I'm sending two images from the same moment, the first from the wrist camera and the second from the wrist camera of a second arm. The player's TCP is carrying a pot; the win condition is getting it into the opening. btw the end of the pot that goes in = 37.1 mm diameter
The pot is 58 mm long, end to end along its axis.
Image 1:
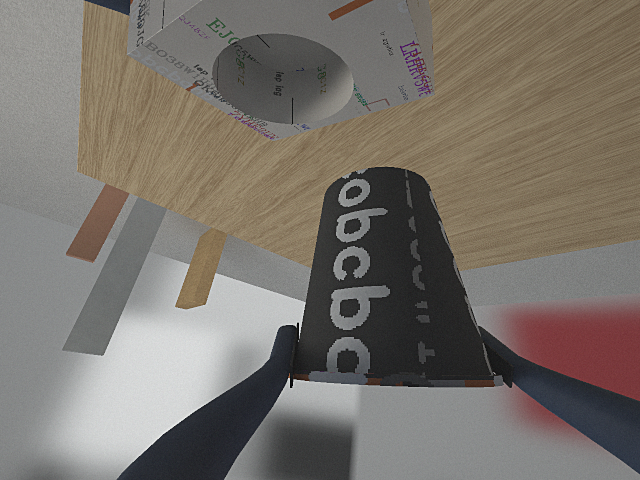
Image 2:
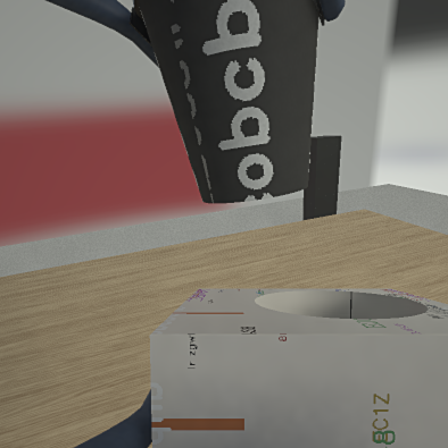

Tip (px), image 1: (375, 199)
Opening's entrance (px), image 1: (285, 89)
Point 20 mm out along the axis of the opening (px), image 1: (284, 147)
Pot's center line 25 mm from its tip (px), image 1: (379, 266)
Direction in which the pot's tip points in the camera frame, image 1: [0.02, -0.92, 0.40]
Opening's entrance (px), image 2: (335, 301)
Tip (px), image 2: (254, 192)
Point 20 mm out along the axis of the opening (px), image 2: (336, 230)
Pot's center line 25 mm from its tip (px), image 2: (244, 115)
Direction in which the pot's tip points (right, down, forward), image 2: [0.14, 0.93, 0.35]
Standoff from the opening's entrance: 34.5 mm
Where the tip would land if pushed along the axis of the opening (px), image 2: (254, 289)
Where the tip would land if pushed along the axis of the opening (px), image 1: (374, 108)
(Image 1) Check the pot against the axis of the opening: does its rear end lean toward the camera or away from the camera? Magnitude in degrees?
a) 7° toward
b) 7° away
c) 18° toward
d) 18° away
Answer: c
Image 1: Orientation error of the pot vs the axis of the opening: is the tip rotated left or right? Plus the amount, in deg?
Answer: 0°
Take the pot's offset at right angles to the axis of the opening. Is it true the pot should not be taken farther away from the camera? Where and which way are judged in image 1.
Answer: Yes
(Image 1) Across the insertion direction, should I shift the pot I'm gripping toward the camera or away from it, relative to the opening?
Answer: I should shift it toward the camera.
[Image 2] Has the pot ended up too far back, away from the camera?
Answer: Yes
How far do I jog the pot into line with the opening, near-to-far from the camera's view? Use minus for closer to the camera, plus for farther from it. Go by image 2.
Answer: -21.8 mm
